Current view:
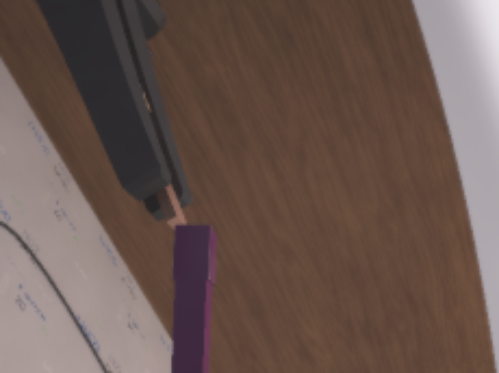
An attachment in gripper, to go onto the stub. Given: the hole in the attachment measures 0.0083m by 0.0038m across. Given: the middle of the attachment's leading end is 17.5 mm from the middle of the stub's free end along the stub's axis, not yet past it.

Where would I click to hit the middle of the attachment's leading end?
(196, 229)
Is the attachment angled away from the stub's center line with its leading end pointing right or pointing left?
right
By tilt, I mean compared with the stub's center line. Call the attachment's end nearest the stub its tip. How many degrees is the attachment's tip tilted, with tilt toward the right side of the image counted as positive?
23°
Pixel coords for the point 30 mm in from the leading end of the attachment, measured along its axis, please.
(191, 362)
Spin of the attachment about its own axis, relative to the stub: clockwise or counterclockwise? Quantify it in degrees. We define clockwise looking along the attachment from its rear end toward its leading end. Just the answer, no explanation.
clockwise, 13°
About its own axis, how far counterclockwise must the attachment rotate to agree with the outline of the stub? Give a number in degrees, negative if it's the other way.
+13
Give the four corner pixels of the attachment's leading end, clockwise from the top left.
(174, 223), (211, 224), (217, 234), (183, 233)
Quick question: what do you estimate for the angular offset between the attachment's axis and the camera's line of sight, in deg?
80°
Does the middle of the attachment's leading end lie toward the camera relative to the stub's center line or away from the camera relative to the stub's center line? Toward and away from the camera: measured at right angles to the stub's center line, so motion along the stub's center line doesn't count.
toward
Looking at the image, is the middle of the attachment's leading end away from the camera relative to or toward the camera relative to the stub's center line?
toward
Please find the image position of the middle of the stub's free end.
(177, 225)
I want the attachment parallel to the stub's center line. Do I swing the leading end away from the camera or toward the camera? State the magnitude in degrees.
away, 21°
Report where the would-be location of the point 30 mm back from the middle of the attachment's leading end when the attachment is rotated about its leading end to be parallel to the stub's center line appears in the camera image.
(242, 345)
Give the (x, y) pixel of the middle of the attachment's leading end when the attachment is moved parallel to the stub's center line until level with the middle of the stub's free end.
(174, 172)
